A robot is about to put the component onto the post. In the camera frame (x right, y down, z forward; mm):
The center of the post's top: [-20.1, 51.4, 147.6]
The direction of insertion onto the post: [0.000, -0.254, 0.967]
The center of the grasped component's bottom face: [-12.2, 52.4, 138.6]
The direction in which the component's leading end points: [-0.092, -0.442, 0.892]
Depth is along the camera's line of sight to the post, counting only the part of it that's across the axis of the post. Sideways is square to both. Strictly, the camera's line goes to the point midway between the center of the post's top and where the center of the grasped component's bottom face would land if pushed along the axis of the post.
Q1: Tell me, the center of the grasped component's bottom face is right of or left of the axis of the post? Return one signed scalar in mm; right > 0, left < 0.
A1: 7.6
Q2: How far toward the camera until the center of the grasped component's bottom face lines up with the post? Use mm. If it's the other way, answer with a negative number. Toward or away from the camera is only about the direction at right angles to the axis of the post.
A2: -2.7
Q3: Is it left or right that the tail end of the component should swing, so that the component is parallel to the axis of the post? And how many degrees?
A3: Left, 7°
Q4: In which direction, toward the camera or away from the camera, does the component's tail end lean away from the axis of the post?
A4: Away
